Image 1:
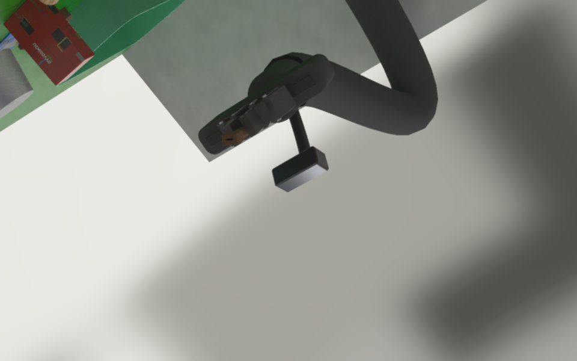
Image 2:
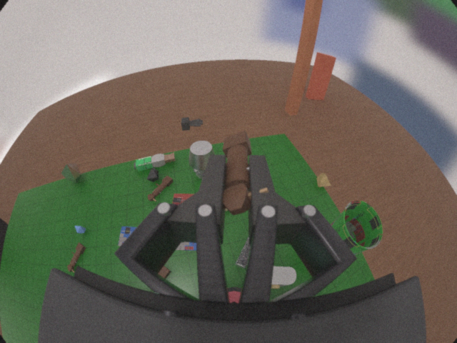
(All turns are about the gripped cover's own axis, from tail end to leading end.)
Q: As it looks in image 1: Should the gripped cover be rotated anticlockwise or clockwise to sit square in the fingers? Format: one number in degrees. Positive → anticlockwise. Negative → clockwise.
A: 23
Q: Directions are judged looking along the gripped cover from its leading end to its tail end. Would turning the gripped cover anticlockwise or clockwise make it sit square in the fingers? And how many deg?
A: anticlockwise, 23 deg
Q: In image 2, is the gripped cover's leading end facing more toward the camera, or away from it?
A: away
